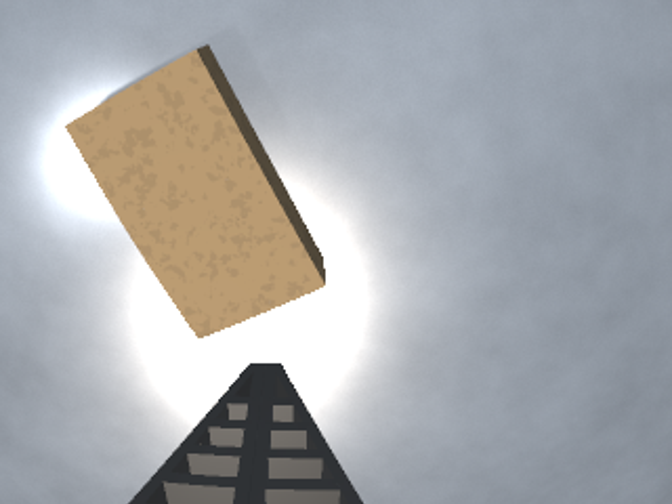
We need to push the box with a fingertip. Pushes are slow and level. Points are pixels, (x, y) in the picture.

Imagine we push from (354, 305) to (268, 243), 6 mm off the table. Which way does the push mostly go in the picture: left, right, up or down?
left

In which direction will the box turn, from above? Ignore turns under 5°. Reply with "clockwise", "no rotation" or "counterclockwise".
no rotation
